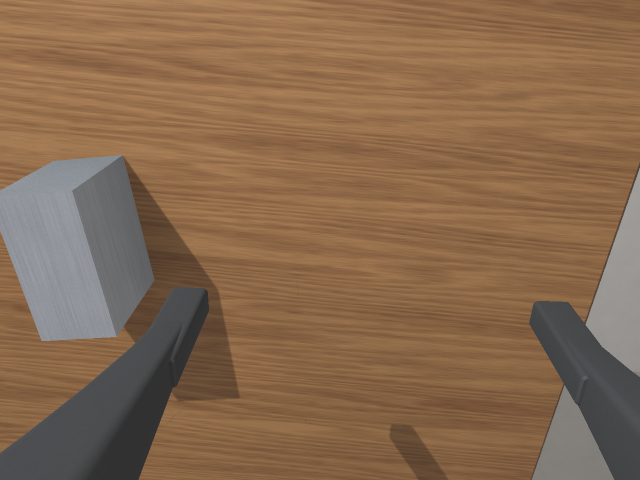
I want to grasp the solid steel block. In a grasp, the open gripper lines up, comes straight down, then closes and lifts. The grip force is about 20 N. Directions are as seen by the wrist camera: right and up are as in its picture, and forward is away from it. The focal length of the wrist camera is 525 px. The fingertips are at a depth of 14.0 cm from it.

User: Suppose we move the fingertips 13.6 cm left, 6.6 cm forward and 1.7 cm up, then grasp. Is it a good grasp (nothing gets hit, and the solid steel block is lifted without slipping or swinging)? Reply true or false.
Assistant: false
